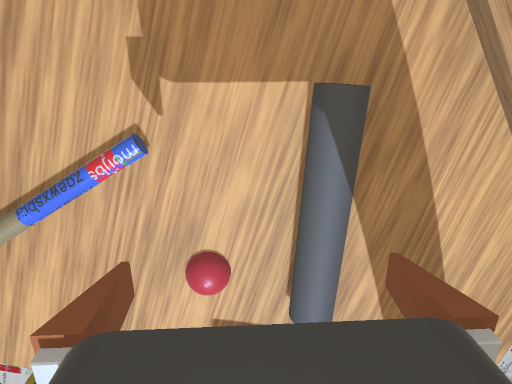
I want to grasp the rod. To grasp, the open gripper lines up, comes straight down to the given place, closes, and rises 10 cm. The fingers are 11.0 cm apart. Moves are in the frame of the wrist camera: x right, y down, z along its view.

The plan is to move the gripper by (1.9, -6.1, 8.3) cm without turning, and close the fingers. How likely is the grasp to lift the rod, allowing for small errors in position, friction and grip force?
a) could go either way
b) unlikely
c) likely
c
